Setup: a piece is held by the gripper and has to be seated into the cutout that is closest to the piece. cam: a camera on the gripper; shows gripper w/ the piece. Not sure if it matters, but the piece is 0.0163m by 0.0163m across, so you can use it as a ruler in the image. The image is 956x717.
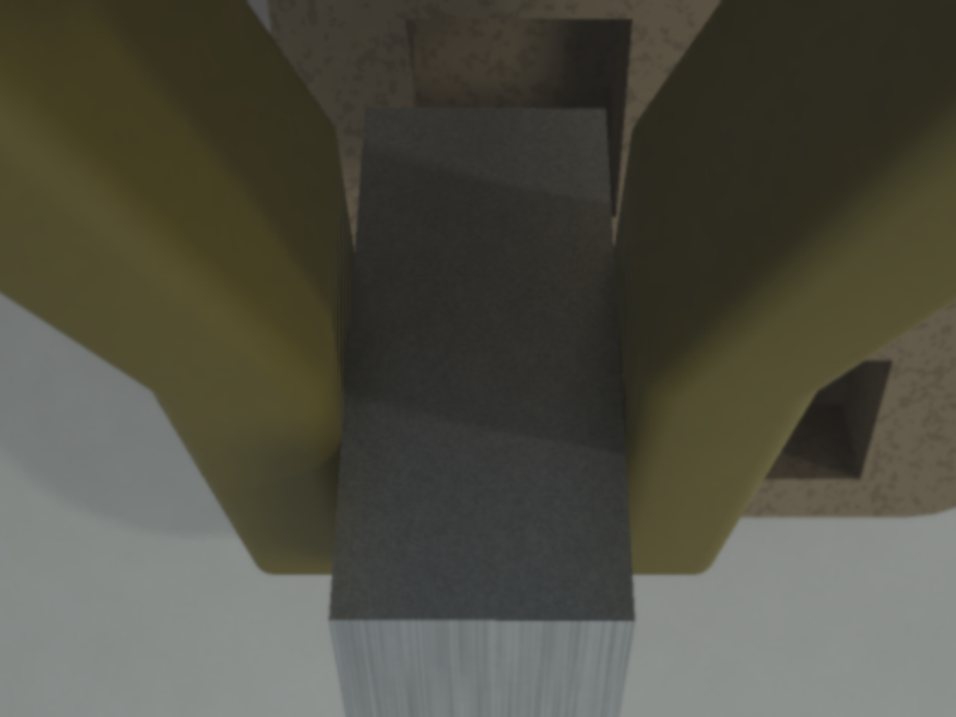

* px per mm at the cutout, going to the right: 12.9
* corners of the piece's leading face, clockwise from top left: [365, 107], [605, 108], [590, 285], [380, 284]
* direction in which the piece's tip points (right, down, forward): [0.00, -0.86, 0.51]

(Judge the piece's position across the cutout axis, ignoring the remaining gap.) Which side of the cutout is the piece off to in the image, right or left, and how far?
Left, 2.4 mm

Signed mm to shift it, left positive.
-2.4 mm
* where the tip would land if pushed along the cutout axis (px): [485, 124]

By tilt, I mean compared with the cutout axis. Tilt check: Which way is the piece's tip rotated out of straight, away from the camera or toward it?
The tip is rotated 9° toward the camera.

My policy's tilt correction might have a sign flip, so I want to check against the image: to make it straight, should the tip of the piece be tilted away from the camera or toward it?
The tip should be tilted away from the camera.
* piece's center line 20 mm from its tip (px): [483, 415]
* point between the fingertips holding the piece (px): [483, 453]
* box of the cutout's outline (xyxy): [404, 18, 632, 217]
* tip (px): [485, 202]
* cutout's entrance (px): [516, 123]

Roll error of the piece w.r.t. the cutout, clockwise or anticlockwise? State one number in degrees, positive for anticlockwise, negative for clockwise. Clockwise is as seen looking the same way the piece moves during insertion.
0
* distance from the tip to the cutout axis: 2.4 mm
